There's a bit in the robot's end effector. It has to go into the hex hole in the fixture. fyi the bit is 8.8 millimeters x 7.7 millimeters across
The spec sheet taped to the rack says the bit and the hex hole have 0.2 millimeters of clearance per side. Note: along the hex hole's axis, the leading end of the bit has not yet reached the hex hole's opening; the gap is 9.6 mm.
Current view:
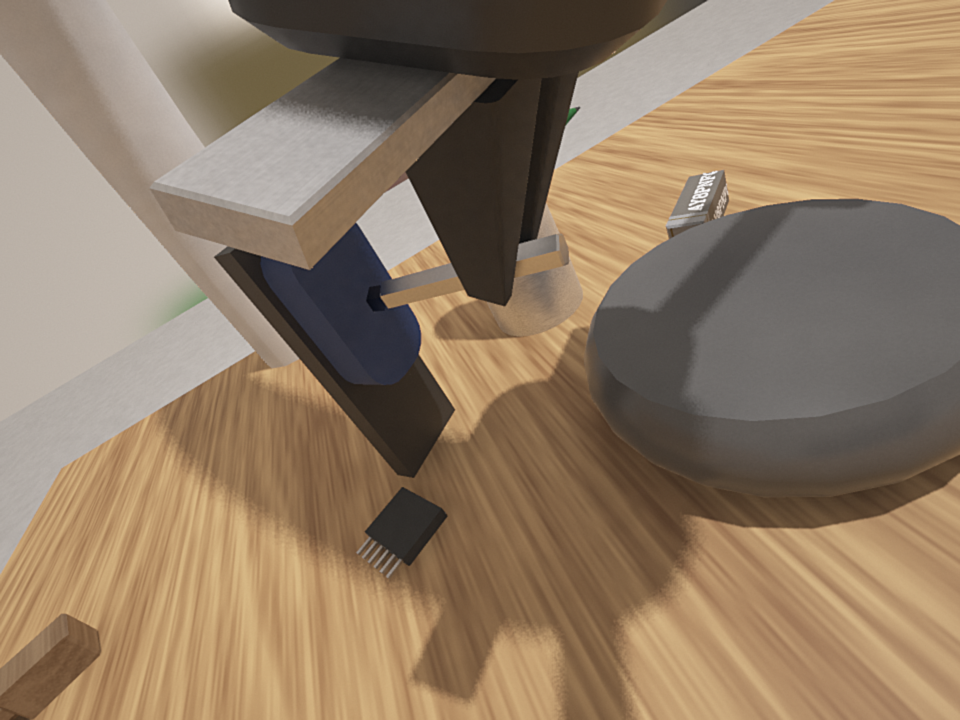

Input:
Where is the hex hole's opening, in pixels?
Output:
(377, 298)
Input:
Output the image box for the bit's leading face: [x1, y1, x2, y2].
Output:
[380, 282, 395, 306]
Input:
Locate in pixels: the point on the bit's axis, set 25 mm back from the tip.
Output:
(462, 275)
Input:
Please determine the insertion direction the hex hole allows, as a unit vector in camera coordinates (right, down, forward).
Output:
[-0.80, 0.01, 0.59]
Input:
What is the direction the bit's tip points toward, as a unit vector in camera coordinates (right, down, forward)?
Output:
[-0.87, 0.14, 0.47]
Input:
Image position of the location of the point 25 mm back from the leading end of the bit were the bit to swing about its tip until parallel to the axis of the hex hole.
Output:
(455, 286)
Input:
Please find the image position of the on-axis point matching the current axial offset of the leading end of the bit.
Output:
(399, 296)
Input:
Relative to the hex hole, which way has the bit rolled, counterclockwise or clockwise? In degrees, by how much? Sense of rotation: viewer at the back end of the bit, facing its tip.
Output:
2 degrees counterclockwise
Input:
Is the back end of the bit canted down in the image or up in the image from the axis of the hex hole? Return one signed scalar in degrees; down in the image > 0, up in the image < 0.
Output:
-6
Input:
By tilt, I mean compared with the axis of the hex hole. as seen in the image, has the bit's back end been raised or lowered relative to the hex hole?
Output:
it's been raised.
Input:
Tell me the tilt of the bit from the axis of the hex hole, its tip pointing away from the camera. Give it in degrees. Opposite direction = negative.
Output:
-9
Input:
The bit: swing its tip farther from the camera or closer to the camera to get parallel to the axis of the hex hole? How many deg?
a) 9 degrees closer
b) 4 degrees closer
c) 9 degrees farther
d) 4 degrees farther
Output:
c
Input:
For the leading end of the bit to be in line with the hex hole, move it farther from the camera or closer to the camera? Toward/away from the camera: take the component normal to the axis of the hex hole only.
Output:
farther
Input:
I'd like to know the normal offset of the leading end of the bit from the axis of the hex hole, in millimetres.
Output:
4.6
